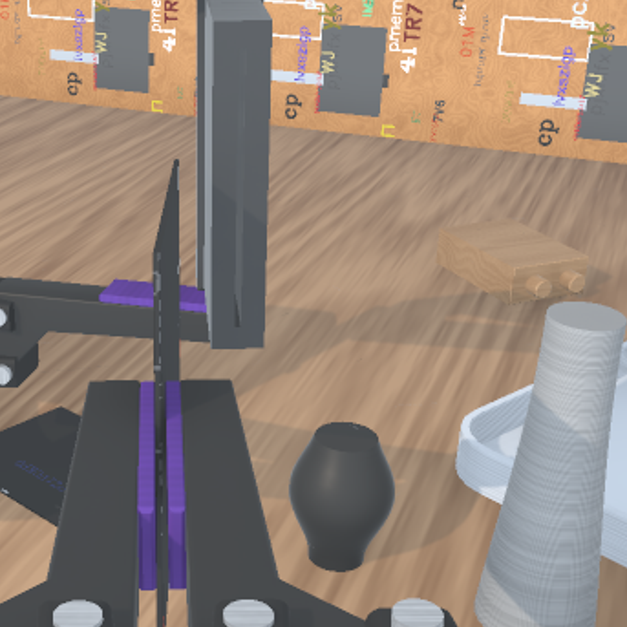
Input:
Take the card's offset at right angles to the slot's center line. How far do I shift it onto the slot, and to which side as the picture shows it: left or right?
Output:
14 mm to the right

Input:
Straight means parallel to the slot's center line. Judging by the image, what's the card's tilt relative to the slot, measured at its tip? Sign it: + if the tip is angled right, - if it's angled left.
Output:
2°

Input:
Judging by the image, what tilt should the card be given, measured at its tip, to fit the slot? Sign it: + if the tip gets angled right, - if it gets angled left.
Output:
-2°

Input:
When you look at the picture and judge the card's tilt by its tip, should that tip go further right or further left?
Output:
The tip should go further left.

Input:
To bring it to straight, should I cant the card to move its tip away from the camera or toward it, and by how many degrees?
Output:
Tip toward the camera, 7°

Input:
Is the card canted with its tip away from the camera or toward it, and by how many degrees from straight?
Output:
Tip away from the camera, 7°

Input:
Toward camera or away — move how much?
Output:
18 mm toward the camera.

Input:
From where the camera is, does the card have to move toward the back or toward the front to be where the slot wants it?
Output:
front

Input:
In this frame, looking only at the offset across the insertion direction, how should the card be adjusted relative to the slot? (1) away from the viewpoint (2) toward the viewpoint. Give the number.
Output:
2
